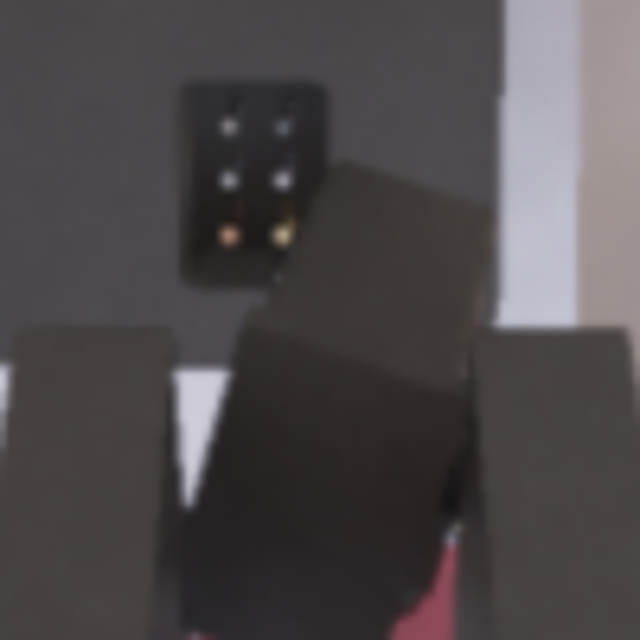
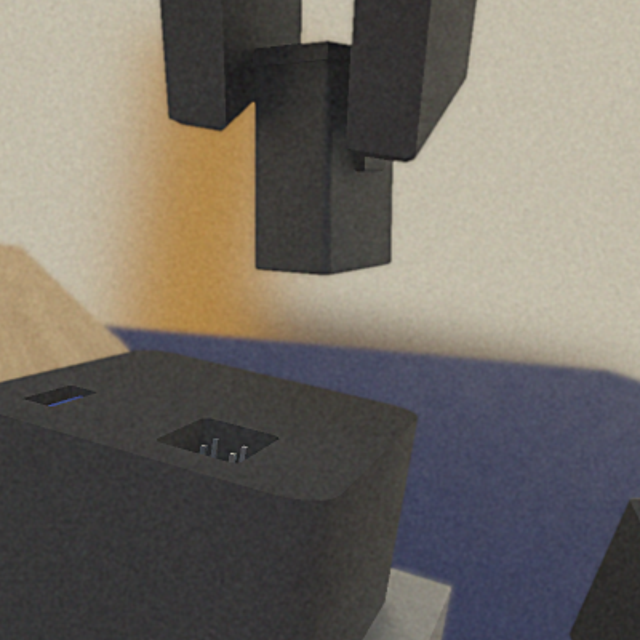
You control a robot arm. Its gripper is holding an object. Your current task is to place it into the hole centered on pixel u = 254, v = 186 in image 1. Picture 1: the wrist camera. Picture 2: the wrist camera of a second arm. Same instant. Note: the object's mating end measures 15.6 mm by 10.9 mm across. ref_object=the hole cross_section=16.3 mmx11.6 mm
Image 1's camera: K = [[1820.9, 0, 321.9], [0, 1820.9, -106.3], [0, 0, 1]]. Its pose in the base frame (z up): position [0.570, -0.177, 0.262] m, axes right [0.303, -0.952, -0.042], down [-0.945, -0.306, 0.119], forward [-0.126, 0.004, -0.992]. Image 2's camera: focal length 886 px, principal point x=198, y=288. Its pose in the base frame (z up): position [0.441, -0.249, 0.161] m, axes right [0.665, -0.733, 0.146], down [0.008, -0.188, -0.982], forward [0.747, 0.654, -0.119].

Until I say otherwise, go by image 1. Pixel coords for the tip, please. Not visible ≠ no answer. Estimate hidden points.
x=384, y=294
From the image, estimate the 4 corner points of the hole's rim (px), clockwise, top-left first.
x=176, y=80, x=330, y=81, x=330, y=291, x=178, y=289
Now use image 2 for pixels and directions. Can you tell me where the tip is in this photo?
x=324, y=267
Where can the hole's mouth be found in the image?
x=220, y=438
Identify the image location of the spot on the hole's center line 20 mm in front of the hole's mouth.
x=243, y=289
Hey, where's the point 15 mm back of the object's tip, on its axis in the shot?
x=325, y=144
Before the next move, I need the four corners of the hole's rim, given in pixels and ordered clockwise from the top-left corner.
x=152, y=440, x=205, y=416, x=281, y=437, x=237, y=464
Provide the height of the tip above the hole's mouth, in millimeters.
24.6
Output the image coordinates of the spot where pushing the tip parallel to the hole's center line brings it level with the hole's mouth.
x=292, y=458
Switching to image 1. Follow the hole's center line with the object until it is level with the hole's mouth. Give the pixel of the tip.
x=386, y=184
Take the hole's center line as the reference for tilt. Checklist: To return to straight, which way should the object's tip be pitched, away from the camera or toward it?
The tip should be pitched 6° away from the camera.
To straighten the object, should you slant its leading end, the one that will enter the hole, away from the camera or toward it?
away
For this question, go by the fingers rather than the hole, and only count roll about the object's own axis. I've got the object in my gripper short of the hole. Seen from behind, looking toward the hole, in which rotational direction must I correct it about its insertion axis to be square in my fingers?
Counter-clockwise
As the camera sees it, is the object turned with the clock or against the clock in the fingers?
with
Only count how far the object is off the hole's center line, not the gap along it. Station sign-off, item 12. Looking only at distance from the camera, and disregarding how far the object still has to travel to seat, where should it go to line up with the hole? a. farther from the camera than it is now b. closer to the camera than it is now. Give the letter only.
a
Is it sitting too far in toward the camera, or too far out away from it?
Too far in toward the camera
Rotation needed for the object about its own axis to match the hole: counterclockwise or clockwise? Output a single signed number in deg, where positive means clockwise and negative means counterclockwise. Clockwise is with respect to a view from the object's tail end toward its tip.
-16
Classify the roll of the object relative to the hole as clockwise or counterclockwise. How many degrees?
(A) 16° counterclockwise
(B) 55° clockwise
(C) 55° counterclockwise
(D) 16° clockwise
D
